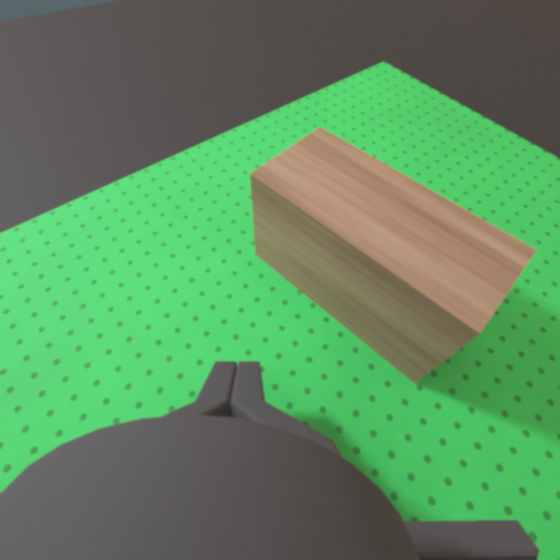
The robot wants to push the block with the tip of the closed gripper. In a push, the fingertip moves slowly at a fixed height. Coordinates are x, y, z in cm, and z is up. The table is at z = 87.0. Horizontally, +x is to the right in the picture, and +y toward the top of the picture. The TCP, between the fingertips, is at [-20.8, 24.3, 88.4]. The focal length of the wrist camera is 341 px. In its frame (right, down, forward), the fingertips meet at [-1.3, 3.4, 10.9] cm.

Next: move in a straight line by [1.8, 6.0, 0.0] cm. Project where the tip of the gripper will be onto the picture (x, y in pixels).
[290, 238]

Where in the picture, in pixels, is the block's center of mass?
[366, 252]

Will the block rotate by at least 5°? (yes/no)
yes
